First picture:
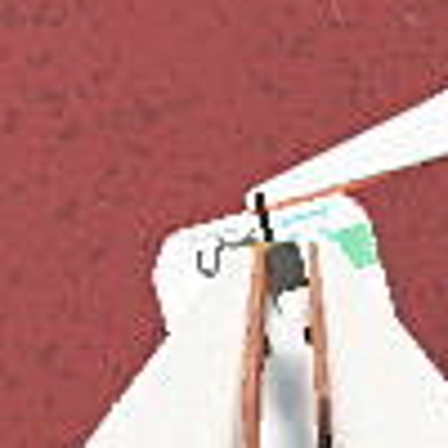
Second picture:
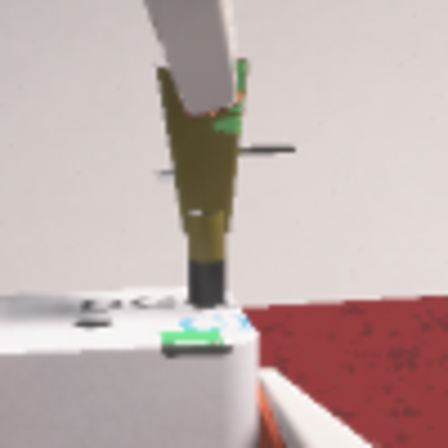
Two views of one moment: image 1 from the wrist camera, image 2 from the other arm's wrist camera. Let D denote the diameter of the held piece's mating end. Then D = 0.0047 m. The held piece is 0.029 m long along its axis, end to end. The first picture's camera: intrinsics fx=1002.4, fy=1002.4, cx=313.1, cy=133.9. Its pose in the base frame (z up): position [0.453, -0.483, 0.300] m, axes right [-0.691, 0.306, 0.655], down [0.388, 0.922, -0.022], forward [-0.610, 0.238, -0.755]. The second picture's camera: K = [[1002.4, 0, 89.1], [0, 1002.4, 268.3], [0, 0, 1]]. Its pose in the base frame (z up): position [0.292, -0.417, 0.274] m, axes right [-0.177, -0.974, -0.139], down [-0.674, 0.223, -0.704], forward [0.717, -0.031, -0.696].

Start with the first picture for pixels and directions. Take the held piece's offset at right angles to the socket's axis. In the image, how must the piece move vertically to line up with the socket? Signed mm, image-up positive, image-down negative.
-12.2 mm
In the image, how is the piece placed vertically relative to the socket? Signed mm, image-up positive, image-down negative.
+12.2 mm
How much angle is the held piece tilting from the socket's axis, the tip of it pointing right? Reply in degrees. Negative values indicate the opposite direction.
-7
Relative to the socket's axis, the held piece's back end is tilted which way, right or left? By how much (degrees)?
7° right
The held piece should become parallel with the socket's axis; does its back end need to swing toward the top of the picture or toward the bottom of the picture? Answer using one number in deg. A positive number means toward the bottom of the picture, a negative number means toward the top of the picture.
+1
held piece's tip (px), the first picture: (253, 252)
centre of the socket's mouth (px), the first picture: (318, 332)
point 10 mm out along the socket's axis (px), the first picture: (325, 348)
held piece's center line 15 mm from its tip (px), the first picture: (271, 267)
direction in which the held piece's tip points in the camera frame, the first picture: [-0.22, -0.02, 0.98]
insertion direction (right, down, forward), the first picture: [-0.09, -0.04, 0.99]
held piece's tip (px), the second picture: (208, 302)
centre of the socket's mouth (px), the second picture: (92, 323)
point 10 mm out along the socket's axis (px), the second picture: (89, 239)
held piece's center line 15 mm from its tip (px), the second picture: (205, 184)
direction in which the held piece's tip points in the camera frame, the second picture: [0.06, 0.96, 0.29]
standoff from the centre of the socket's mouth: 0.7 mm
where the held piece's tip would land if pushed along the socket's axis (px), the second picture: (208, 308)
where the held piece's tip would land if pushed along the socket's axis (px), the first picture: (252, 251)
